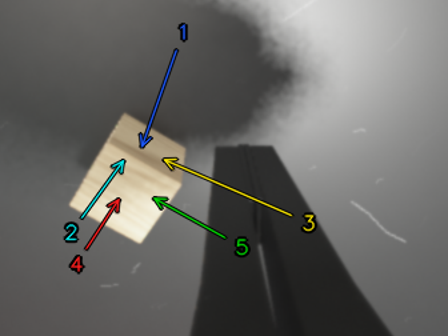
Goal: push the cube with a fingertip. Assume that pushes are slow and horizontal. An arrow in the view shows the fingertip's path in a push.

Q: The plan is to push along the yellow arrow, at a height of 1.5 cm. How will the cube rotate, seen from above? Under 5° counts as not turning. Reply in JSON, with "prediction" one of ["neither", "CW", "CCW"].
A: {"prediction": "CCW"}
